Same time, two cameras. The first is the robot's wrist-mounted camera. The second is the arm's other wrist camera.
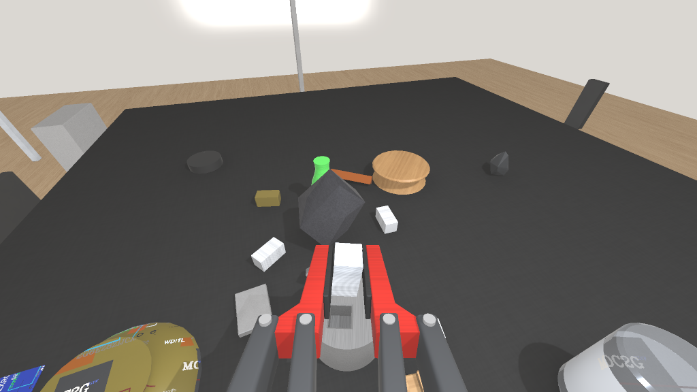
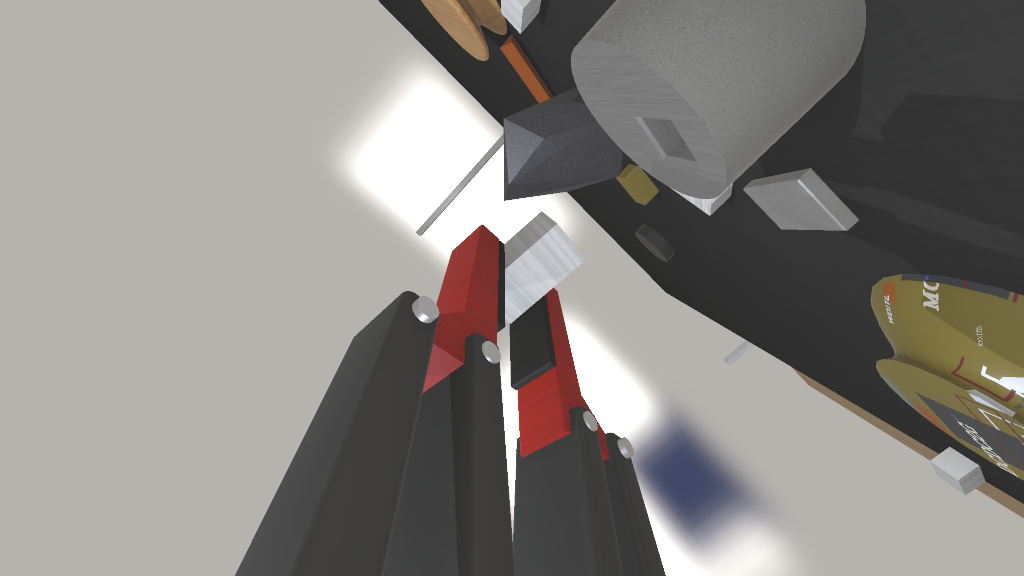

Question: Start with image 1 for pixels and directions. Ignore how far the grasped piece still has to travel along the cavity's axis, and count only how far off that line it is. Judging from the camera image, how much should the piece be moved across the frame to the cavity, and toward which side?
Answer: 3.1 mm toward the left
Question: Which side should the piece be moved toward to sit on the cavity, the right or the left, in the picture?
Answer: left
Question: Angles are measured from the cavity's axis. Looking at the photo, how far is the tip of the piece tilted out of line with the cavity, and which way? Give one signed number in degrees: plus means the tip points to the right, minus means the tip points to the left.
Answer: -5°
